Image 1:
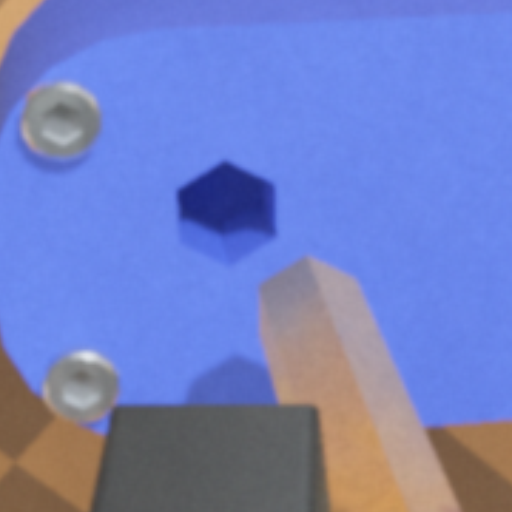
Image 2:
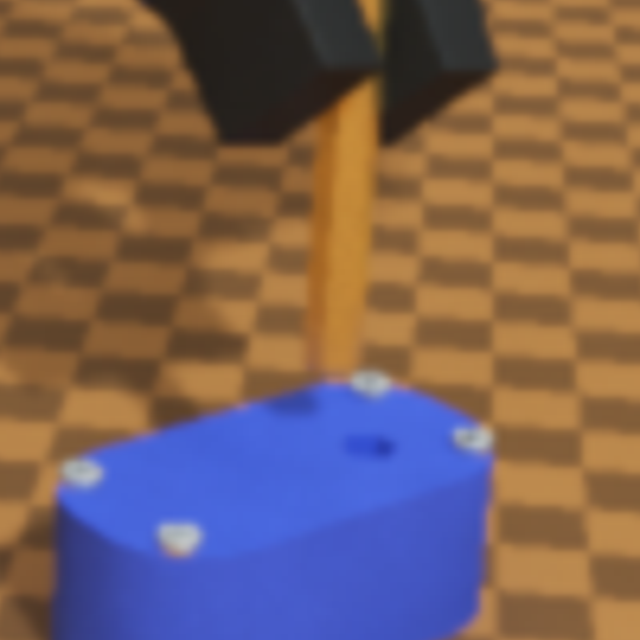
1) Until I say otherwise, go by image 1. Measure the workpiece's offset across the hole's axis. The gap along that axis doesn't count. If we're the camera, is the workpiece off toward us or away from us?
away from us

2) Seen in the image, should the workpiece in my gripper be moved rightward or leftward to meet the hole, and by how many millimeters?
Leftward, 3 mm

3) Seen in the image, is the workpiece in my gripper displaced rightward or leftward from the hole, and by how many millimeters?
Rightward, 3 mm
